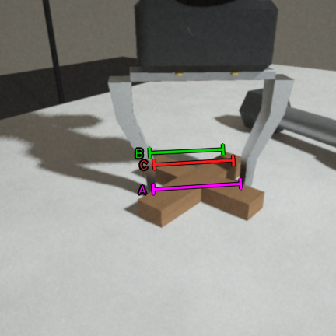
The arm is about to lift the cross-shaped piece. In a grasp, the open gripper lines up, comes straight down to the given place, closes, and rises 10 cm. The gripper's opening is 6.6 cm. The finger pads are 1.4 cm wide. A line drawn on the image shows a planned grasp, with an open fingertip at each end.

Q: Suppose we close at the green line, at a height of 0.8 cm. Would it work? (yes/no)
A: no
